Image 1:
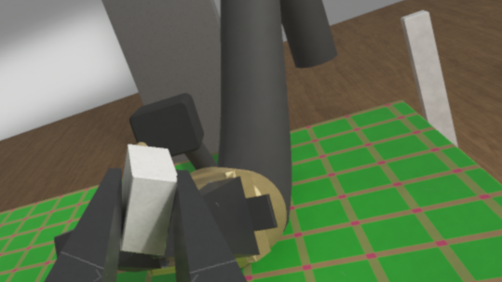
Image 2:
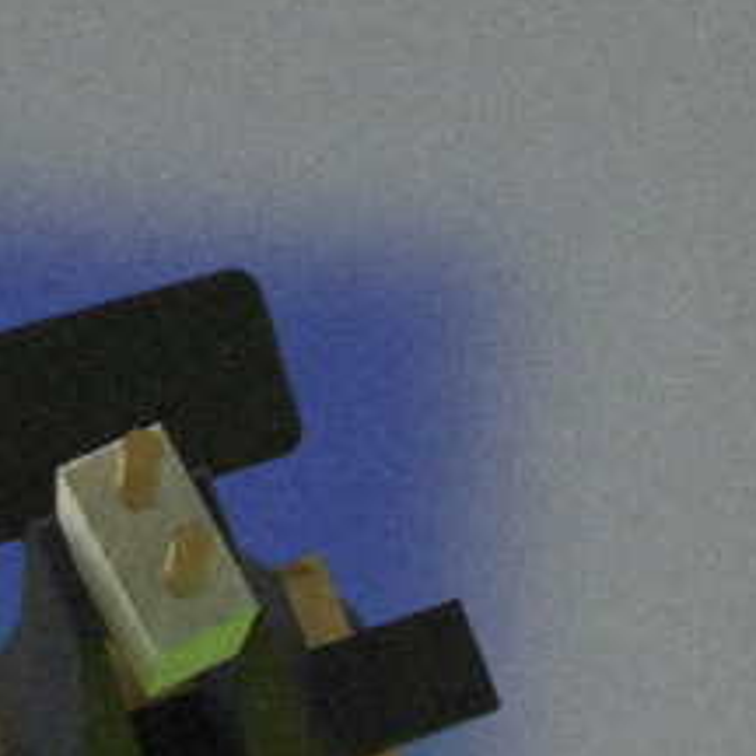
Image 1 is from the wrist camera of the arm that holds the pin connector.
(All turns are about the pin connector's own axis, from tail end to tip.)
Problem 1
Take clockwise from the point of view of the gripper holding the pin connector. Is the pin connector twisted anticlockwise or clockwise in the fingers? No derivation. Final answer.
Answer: clockwise
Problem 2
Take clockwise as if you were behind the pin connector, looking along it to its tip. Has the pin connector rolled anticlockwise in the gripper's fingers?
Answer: no
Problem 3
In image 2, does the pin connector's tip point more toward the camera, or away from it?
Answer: toward
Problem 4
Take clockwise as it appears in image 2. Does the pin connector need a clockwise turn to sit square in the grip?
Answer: yes
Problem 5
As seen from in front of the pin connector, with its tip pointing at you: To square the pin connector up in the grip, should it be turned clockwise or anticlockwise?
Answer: clockwise
